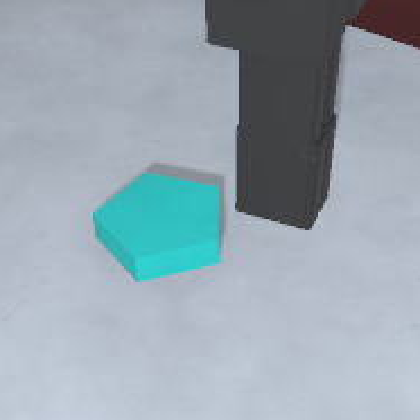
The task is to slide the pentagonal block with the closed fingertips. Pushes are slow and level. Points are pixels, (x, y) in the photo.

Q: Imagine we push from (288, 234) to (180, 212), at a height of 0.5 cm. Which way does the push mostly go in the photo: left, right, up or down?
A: left

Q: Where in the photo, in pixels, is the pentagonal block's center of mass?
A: (162, 224)

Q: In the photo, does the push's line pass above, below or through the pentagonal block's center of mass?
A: Above it

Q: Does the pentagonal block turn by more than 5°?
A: Yes.
